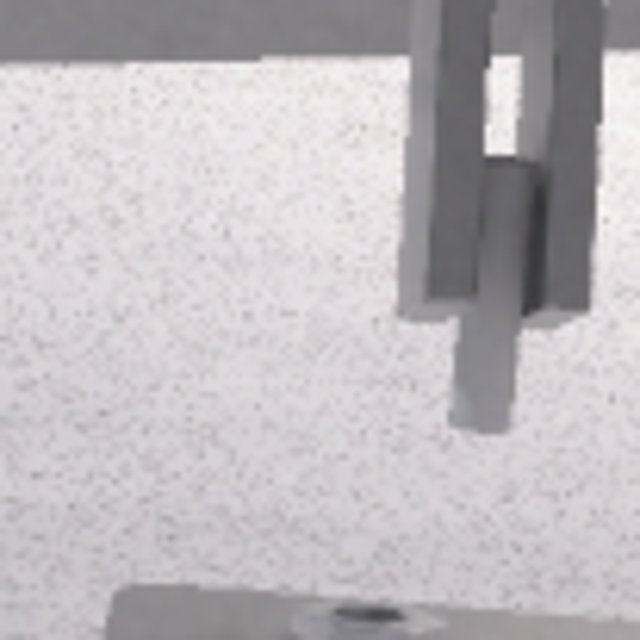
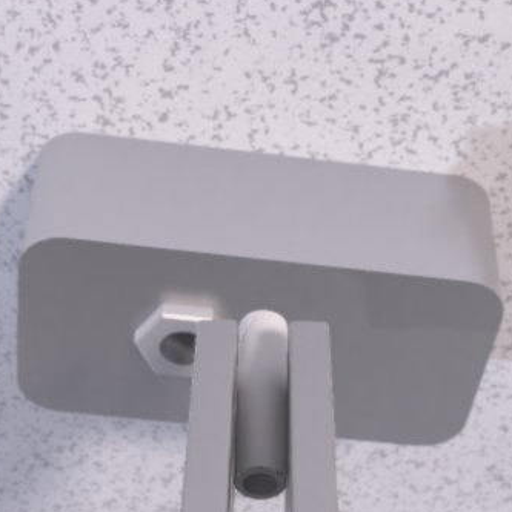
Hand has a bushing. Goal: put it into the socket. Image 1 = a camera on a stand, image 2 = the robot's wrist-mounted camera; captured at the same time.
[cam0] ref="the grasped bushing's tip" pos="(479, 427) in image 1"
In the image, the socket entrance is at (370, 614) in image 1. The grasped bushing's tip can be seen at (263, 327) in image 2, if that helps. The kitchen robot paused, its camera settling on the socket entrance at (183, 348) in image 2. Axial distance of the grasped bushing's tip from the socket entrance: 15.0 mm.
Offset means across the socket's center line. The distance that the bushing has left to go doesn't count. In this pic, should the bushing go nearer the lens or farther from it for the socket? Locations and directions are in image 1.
Nearer
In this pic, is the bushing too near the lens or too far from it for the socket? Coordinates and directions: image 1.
Too far
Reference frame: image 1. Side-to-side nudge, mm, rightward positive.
-8.8 mm
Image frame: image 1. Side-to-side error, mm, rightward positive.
8.8 mm
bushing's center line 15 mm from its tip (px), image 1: (493, 279)
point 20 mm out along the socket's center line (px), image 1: (389, 408)
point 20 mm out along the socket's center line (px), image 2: (176, 449)
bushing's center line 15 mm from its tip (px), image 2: (261, 411)
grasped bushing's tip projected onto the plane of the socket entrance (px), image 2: (264, 252)
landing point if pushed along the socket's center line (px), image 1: (465, 575)
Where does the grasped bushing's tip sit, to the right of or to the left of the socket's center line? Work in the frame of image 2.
right
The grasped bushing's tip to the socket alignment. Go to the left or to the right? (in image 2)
left
